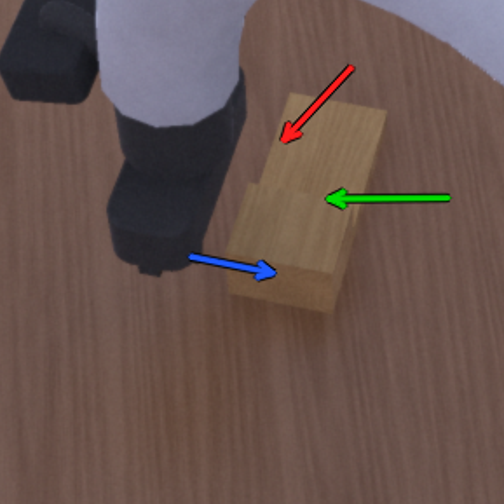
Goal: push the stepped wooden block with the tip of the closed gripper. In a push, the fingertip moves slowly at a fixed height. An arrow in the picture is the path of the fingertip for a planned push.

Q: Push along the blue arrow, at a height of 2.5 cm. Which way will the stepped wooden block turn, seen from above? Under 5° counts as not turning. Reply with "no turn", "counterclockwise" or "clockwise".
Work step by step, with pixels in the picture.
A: The push goes from (191, 256) to (272, 273).
In the picture, it goes mostly right.
The center of mass is at (303, 214). Projected to the push's height, it's at (302, 201).
The push's line passes below the center of mass.
Pushing right, below the center of mass, turns it counterclockwise.
Answer: counterclockwise
